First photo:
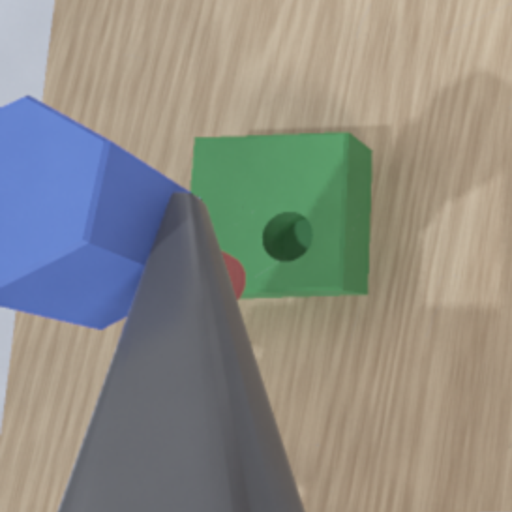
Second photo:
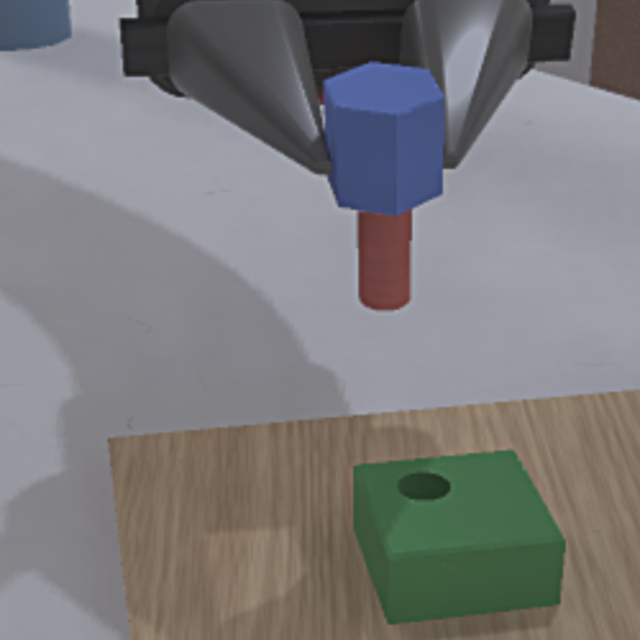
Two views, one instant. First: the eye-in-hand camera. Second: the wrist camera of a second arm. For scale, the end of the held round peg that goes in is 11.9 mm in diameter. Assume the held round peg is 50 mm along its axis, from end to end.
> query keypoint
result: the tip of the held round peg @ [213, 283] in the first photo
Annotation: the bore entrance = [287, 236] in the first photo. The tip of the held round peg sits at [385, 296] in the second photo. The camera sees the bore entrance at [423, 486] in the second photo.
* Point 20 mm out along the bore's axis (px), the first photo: [245, 223]
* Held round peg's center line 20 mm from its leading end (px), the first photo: [150, 256]
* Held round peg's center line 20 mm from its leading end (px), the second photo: [384, 218]
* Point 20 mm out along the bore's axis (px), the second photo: [426, 411]
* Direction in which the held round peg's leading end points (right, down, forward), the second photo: [0.02, 0.74, 0.68]
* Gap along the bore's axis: 41.9 mm
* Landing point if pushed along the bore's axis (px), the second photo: [382, 456]
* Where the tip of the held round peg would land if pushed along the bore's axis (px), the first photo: [310, 297]

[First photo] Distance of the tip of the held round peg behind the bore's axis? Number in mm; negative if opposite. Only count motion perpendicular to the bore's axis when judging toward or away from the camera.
-10.4

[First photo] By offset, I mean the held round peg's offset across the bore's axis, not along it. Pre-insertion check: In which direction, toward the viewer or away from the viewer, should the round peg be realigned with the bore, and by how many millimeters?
Away from the viewer, 10.4 mm

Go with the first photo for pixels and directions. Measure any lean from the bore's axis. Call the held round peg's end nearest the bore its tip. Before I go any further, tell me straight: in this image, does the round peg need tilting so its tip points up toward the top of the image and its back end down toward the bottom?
Yes

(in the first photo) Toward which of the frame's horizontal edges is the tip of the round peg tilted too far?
Toward the bottom edge

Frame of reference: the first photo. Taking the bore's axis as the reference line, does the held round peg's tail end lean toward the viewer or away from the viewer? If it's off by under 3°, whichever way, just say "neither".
neither

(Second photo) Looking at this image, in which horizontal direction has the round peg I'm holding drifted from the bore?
To the left.
